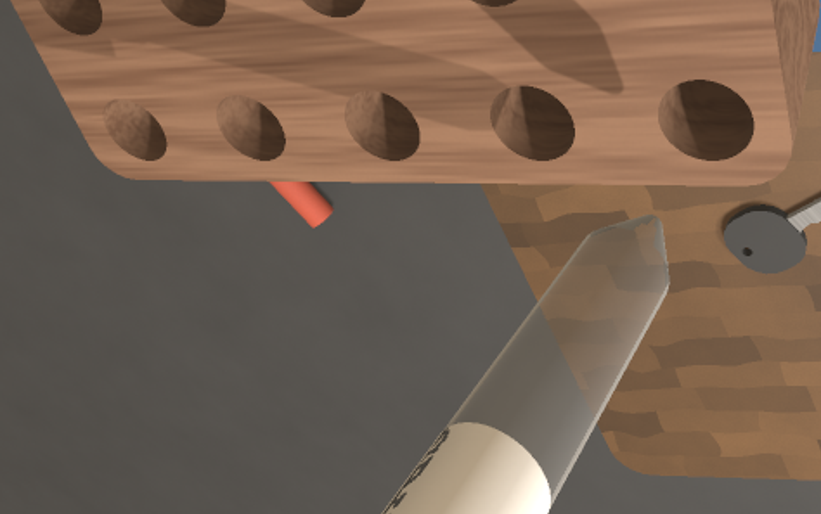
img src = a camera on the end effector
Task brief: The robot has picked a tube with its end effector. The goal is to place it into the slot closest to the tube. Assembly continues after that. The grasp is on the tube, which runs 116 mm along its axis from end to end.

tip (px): [651, 224]
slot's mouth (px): [705, 121]
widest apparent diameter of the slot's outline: 98 px
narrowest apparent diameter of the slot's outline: 78 px
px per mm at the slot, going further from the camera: 4.3
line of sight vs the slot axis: 36.1°
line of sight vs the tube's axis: 37.4°
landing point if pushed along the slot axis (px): [681, 144]
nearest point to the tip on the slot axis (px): [677, 200]

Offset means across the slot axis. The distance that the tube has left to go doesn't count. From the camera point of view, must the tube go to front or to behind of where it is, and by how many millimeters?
To front, 7.2 mm

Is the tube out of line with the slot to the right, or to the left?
left

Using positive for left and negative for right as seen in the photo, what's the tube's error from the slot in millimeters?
+2.7 mm

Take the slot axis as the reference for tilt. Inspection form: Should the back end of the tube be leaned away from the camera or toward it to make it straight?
The back end should be leaned 6.3° away from the camera.

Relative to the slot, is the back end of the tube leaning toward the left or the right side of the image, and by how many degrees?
Toward the left side, 7.2 degrees

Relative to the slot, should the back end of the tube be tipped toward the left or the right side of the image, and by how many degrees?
Toward the right side, 7.2 degrees
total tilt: 9.5°
